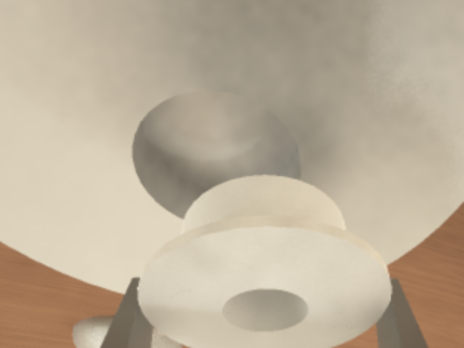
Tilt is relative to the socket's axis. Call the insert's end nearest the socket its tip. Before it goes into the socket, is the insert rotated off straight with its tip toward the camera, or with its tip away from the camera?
It's rotated with its tip away from the camera.
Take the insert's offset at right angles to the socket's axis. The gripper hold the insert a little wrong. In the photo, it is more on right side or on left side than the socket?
Right side
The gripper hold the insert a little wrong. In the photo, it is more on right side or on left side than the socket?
Right side
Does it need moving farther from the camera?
No.
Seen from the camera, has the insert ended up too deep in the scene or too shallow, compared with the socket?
Too deep
